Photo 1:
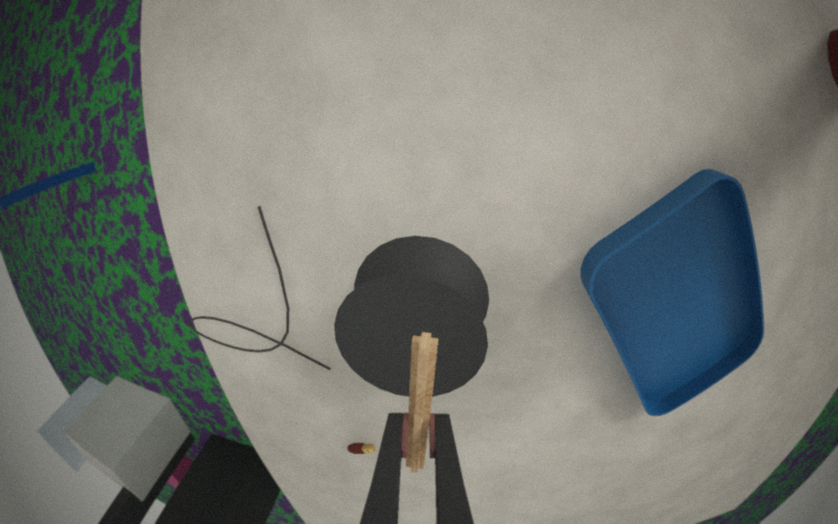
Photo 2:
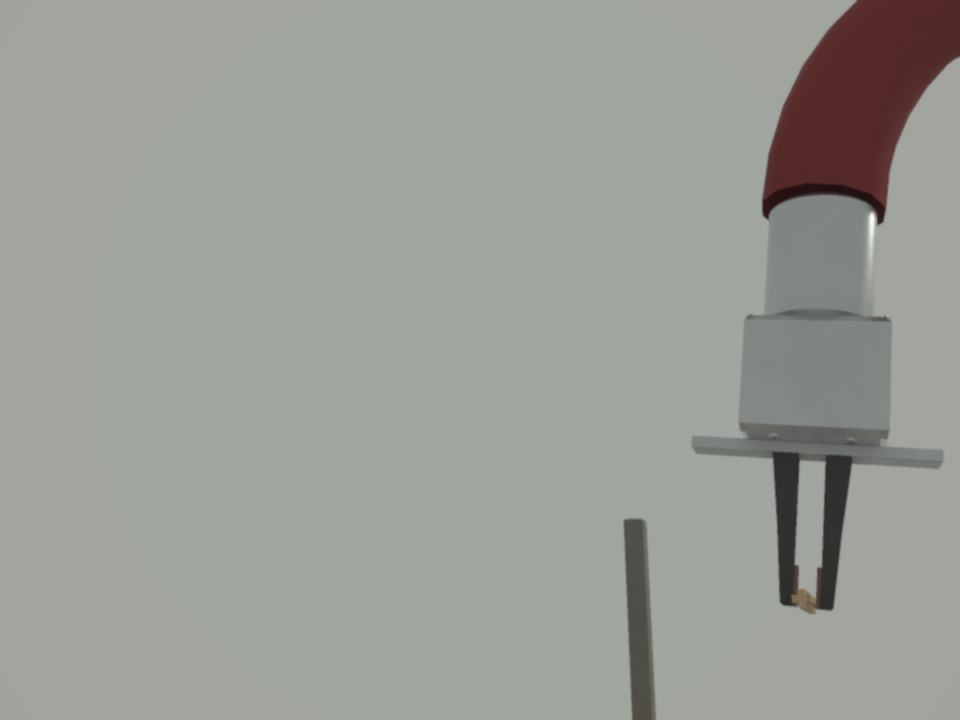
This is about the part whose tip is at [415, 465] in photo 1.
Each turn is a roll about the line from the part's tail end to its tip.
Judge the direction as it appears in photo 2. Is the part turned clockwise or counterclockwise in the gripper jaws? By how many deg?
Counterclockwise, 7°
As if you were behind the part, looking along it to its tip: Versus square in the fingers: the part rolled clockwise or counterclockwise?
Clockwise
